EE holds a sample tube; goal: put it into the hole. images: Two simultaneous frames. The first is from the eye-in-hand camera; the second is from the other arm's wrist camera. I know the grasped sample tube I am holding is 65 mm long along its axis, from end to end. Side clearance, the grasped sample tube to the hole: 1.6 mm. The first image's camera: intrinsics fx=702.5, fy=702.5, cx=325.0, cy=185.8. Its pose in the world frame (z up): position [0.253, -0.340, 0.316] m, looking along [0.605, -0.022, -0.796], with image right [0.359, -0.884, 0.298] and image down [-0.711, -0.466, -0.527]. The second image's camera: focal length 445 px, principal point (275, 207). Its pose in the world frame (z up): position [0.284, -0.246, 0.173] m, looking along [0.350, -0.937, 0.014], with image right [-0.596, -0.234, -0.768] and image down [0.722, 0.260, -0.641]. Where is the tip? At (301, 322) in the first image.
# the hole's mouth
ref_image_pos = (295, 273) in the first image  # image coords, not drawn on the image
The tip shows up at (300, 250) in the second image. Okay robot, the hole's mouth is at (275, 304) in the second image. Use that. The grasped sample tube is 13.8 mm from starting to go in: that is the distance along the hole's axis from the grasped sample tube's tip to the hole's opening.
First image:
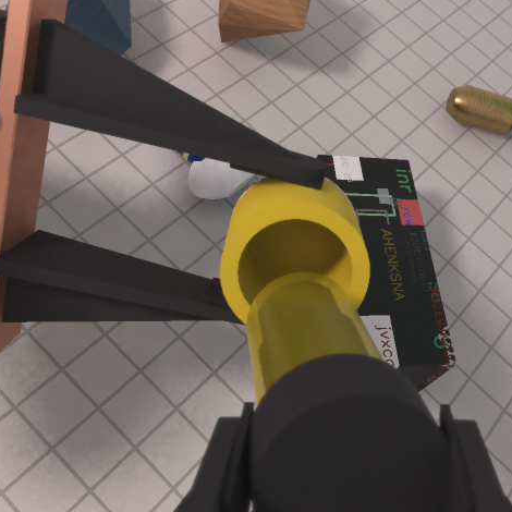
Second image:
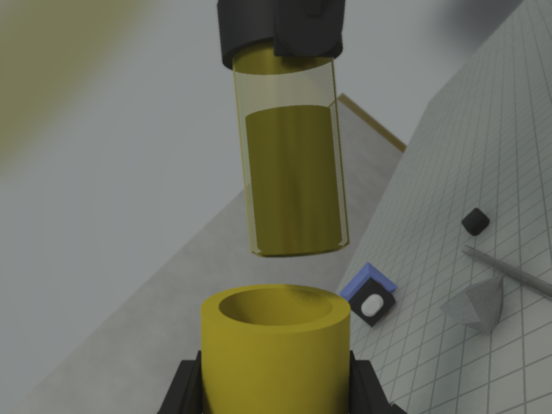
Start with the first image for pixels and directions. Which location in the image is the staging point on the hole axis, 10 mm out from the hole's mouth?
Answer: (295, 289)
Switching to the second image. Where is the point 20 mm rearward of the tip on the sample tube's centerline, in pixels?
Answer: (293, 174)
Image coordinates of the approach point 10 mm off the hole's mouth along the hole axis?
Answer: (275, 267)
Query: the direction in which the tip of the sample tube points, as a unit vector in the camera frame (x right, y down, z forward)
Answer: [0.09, 1.00, 0.02]
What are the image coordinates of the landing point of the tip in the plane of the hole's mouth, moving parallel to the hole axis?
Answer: (299, 301)
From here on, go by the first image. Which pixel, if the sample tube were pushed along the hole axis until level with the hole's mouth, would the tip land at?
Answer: (299, 298)
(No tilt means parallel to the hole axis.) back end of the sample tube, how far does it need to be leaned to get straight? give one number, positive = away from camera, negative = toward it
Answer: +4°
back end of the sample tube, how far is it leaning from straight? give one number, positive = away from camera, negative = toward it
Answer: -4°
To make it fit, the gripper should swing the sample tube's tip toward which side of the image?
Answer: Right
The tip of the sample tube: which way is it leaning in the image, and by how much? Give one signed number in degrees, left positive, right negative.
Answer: 6°
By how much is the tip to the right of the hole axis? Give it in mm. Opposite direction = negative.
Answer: 0.9
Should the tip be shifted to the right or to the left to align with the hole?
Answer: left
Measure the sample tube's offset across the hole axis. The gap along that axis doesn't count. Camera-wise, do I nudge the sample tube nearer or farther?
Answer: nearer
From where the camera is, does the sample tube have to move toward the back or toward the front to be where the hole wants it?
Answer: front
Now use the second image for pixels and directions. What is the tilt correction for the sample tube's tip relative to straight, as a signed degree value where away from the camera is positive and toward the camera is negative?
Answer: +5°
